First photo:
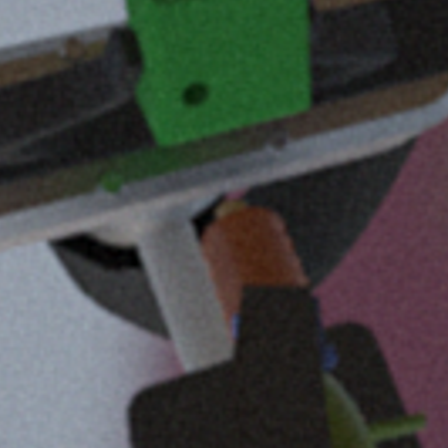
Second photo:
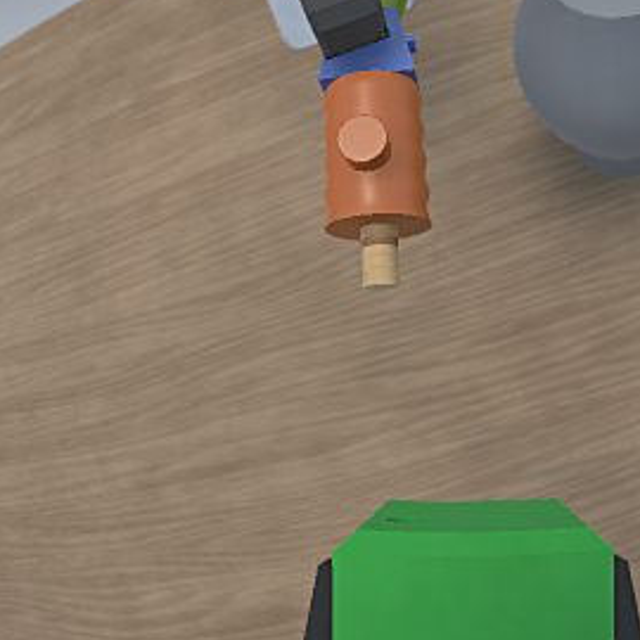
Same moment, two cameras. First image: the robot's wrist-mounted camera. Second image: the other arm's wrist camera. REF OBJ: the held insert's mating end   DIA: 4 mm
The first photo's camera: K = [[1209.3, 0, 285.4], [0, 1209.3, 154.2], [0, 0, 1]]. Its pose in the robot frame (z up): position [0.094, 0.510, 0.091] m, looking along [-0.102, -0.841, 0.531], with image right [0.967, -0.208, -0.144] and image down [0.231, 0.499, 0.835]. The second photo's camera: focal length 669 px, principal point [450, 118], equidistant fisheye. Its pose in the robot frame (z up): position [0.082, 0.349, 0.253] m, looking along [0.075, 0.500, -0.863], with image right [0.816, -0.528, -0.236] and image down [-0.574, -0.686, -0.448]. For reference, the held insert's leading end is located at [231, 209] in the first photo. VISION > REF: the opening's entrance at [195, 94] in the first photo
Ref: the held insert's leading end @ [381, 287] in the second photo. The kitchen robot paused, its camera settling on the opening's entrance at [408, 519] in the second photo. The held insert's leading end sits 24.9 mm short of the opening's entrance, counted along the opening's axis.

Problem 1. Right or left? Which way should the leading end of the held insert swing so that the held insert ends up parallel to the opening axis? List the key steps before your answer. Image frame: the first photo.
Leading end at [231, 209]
10 mm back along its center line: [249, 258]
If it were straight, that would be at [255, 255]
The difference has a component of 6.5 px left
At about 7.6 px/mm, that's 6.5 / 7.6 = 0.9 mm
Its tail end leans asin(0.9 / 10) = 5° that way, so its leading end points right
Answer: left
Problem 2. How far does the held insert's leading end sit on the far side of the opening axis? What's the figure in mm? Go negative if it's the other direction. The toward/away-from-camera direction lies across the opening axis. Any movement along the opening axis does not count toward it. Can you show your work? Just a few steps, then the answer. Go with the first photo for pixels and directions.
The first photo: leading end at [231, 209], opening at [195, 94]
The second photo: leading end at [381, 287], opening at [408, 519]
Let g be the gap along the axis, d the offset away from the first photo's camera, and s the offset to the right in the first photo
s ≈ -3.3 mm
In the first photo it looks 16.2 mm out along the axis: 0.61 g + 0.79 d + 0.01 s = 16.2
In the second photo it looks 24.3 mm out along the axis: 0.99 g - 0.15 d + 0.03 s = 24.3
Solving: g = 24.9 mm, d = 1.4 mm
Answer: 1.4
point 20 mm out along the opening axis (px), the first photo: [237, 171]
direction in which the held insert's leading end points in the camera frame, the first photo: [-0.28, -0.62, 0.74]
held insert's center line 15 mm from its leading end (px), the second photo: [374, 155]
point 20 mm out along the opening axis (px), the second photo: [409, 335]
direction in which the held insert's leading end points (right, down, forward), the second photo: [0.08, 0.91, -0.40]
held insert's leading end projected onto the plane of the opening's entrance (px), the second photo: [379, 522]
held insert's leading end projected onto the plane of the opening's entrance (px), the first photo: [180, 111]
